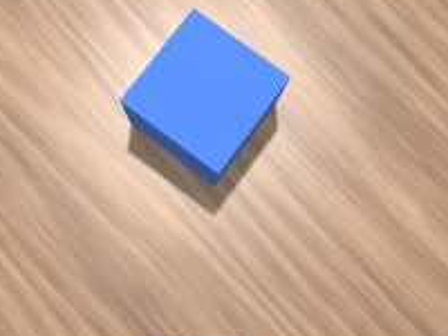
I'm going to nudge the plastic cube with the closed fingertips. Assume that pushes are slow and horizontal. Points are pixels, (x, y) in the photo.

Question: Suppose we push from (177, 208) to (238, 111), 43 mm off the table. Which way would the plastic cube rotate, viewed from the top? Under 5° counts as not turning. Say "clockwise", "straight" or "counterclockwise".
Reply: counterclockwise
